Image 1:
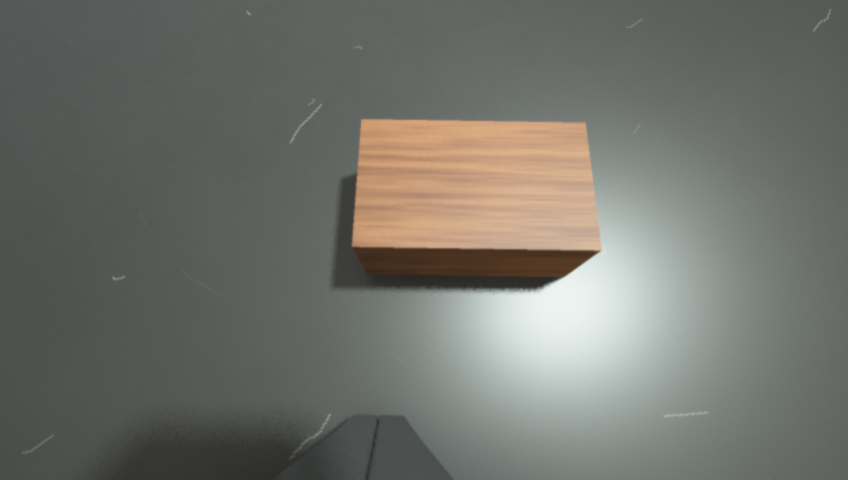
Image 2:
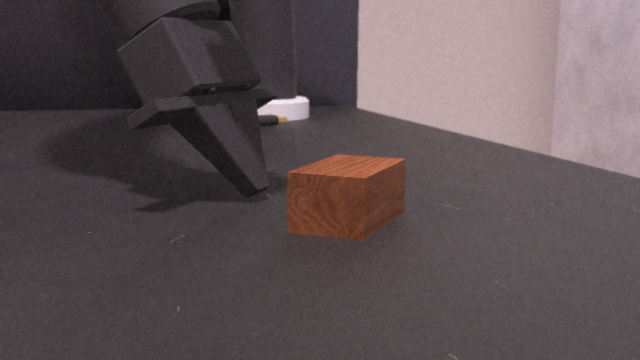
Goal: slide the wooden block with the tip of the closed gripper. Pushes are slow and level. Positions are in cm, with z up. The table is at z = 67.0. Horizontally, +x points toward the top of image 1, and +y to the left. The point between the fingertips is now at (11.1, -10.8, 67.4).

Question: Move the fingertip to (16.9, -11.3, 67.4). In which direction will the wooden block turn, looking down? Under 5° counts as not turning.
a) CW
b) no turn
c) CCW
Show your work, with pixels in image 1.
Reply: The push goes from (378, 429) to (404, 205).
In image 1, it goes mostly up.
The center of mass is at (469, 202). Projected to the push's height, it's at (466, 214).
The push's line passes left of the center of mass.
Pushing up, left of the center of mass, turns it clockwise.
Answer: a

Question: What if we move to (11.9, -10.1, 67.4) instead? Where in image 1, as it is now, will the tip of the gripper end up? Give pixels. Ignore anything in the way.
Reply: (351, 393)
